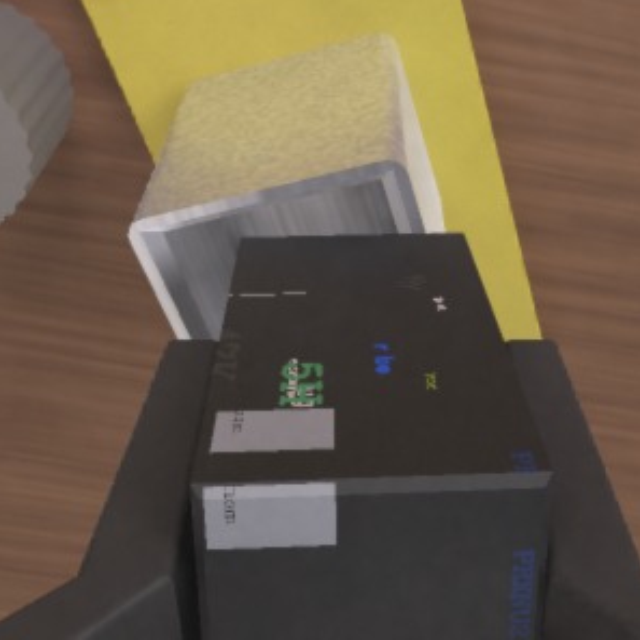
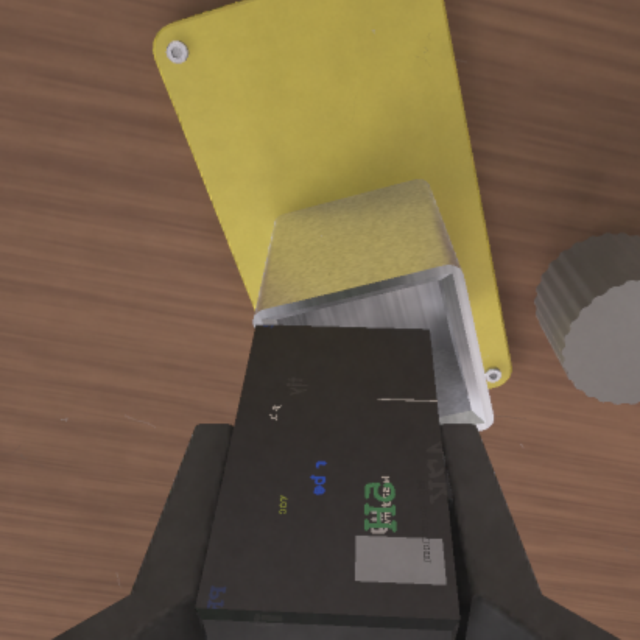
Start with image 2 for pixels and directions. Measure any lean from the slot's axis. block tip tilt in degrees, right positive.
3
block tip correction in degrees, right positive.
-3
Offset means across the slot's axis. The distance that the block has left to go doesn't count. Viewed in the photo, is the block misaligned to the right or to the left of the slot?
Left
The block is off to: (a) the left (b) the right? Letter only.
a
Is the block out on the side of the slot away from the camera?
No
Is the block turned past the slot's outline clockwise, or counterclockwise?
clockwise
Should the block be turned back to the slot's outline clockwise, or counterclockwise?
counterclockwise
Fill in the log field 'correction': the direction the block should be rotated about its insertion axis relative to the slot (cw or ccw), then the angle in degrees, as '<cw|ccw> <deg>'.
ccw 16
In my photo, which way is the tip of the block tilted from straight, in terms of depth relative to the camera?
Toward the camera
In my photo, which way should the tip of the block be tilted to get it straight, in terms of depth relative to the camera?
Away from the camera
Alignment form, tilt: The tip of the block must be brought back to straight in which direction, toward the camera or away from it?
The tip must be brought back 10° away from the camera.
